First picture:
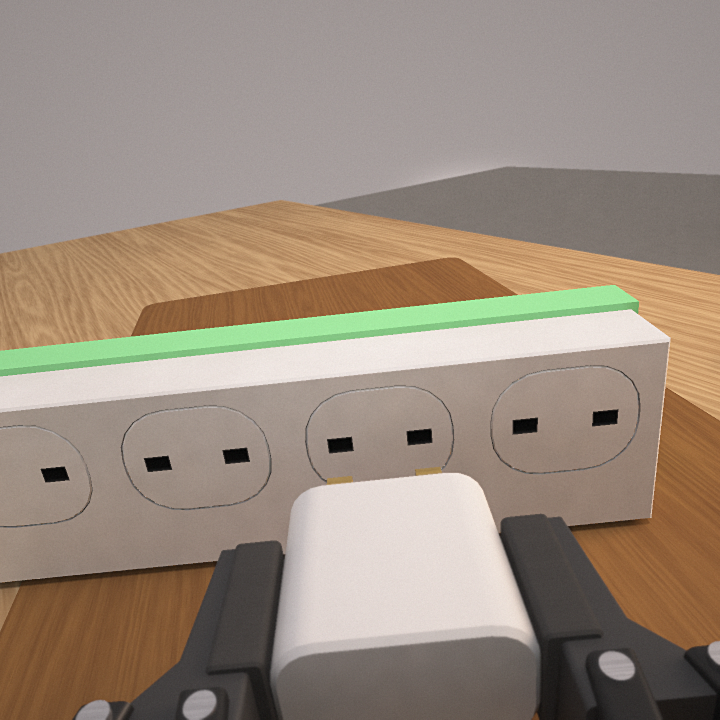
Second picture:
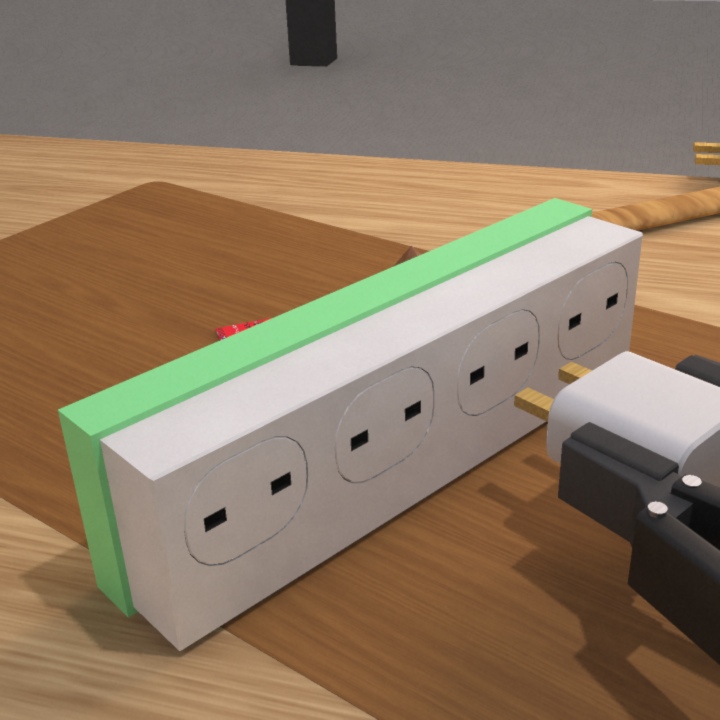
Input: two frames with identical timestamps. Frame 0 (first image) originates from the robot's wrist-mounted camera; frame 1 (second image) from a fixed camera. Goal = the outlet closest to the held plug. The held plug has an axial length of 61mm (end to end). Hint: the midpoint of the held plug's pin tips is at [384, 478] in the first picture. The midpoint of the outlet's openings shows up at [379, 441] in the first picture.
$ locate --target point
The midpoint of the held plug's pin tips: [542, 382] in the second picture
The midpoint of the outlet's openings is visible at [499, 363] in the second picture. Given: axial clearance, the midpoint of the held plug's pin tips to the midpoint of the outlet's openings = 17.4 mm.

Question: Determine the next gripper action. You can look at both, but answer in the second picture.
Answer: It's lined up and straight, so push it straight in.
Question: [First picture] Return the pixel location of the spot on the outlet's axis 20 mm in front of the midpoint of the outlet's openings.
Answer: [384, 483]
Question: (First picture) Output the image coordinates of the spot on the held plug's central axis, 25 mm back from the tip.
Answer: [391, 545]
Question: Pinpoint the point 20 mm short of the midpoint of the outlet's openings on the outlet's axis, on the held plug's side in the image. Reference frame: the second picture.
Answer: [548, 385]
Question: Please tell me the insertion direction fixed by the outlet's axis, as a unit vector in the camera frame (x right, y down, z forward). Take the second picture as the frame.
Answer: [-0.68, -0.35, 0.65]
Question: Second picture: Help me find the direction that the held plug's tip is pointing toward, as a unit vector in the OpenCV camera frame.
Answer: [-0.68, -0.35, 0.65]
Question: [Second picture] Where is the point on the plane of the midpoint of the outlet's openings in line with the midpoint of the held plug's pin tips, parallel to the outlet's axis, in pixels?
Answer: [499, 363]
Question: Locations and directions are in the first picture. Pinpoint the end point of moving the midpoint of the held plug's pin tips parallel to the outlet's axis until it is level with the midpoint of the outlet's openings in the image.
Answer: [380, 441]
